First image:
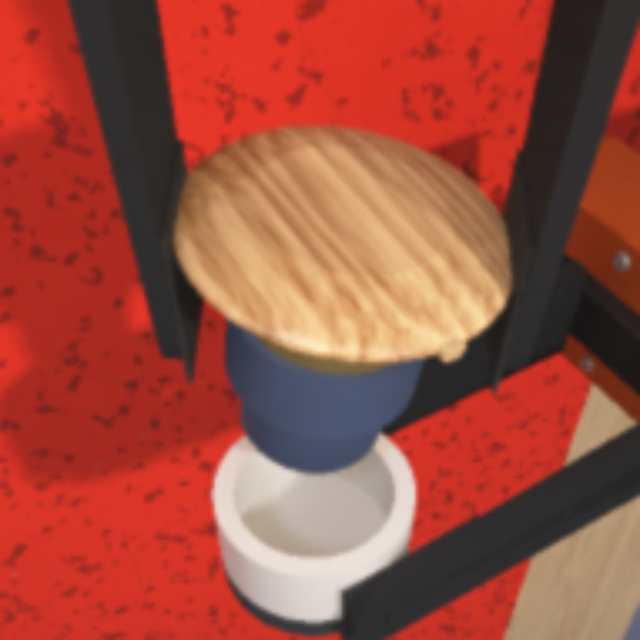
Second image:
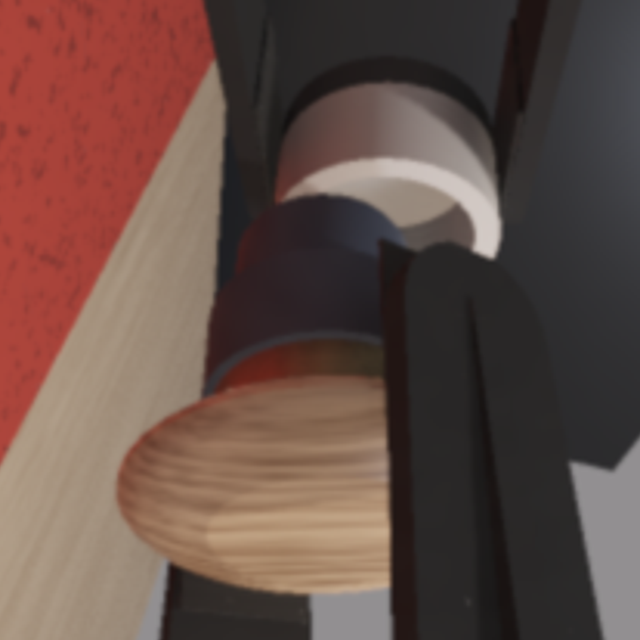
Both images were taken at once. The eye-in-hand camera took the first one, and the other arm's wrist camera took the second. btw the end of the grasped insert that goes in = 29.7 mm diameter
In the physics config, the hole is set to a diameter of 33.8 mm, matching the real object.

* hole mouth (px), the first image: (314, 489)
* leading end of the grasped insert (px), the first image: (309, 420)
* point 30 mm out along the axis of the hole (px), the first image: (314, 392)
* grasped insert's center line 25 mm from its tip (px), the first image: (326, 334)
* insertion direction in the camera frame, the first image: [-0.01, 0.58, 0.81]
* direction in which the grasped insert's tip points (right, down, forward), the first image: [-0.15, 0.57, 0.81]
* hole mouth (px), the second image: (385, 240)
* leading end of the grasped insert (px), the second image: (323, 254)
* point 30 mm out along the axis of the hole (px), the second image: (381, 380)
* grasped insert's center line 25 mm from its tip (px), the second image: (325, 368)
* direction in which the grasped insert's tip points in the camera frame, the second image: [-0.05, -0.79, 0.62]
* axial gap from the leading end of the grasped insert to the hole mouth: 8.1 mm
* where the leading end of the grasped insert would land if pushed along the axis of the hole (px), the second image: (325, 218)
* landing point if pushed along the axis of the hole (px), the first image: (310, 444)

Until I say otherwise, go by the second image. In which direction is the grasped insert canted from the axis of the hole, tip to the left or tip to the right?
left

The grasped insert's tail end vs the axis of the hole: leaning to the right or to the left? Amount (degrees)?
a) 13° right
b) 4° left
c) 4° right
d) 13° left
c

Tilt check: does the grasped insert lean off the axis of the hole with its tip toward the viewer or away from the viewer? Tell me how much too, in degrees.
6° away

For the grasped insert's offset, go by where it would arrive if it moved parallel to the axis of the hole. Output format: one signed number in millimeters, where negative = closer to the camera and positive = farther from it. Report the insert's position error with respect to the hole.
-5.2

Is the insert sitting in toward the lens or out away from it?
in
